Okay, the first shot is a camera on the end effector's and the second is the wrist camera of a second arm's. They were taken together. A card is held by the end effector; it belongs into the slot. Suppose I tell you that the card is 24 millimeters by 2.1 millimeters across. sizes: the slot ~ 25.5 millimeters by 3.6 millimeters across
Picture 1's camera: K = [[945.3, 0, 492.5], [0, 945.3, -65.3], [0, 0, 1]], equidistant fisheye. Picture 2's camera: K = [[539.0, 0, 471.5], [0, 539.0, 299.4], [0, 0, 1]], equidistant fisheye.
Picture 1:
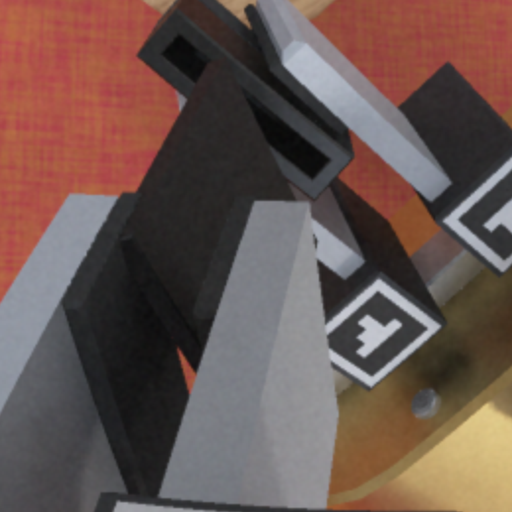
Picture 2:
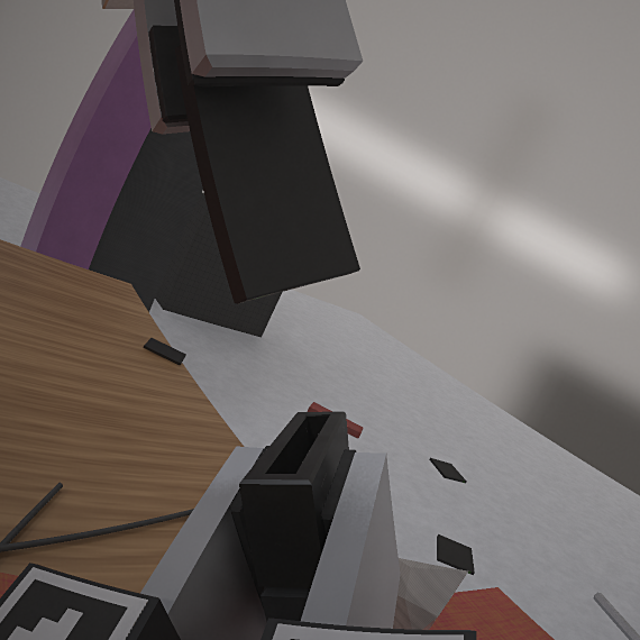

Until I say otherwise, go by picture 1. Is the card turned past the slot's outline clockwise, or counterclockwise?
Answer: clockwise
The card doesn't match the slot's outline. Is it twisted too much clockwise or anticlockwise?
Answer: clockwise
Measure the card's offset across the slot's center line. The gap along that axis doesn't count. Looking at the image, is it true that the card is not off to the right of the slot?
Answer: No
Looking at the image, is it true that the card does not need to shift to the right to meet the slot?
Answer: Yes
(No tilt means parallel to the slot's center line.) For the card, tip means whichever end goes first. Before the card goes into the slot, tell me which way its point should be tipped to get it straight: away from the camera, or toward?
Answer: Away
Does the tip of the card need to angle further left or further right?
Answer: Further left
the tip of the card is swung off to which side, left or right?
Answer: right
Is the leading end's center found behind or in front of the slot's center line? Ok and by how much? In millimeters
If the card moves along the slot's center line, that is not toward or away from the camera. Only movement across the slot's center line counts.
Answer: 1 mm in front
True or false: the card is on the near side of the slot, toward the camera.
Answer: True
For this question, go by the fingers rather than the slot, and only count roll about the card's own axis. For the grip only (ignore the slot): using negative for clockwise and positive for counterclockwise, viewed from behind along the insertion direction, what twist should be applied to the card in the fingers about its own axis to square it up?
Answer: -18°
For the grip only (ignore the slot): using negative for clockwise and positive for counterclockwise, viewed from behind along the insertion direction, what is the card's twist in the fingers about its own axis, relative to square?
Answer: 18°
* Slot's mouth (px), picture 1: [246, 109]
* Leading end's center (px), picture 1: [264, 155]
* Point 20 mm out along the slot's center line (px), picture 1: [240, 161]
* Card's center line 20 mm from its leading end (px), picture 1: [225, 267]
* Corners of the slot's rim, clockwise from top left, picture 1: [178, 34], [330, 160], [312, 179], [160, 55]
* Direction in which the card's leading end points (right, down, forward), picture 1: [-0.03, -0.30, 0.95]
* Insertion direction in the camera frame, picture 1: [-0.22, -0.11, 0.97]
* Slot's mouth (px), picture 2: [301, 439]
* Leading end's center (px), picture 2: [305, 285]
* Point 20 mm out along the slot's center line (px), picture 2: [289, 289]
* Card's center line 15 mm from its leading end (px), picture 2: [273, 173]
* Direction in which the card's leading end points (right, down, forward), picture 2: [0.30, 0.95, 0.08]
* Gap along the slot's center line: 21 mm
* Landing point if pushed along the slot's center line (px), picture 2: [317, 442]
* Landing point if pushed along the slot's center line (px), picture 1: [266, 102]
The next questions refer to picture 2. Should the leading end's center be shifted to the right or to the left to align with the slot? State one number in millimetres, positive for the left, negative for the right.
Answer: 2
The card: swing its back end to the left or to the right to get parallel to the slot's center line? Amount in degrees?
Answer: 15° right
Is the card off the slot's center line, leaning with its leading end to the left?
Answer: No
